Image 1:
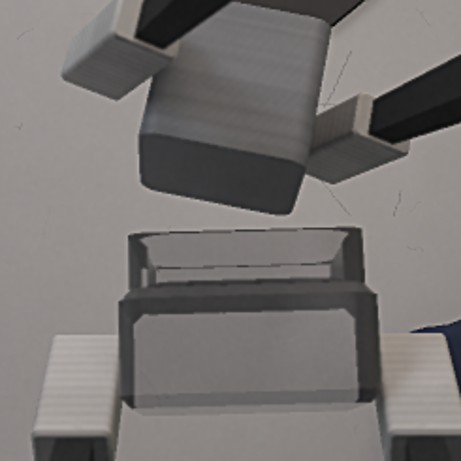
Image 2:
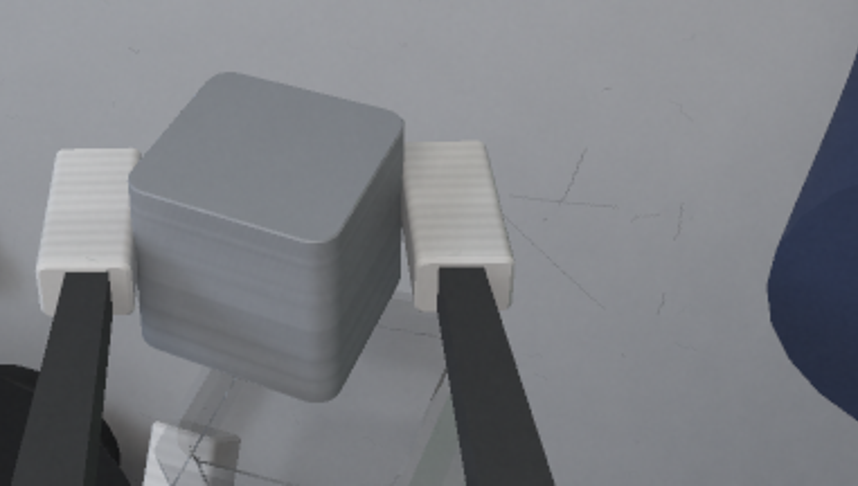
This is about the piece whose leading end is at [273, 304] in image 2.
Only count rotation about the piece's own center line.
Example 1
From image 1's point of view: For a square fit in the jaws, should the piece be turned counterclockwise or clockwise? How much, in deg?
clockwise, 25°
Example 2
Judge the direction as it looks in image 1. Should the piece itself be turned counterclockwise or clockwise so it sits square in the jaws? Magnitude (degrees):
clockwise, 25°
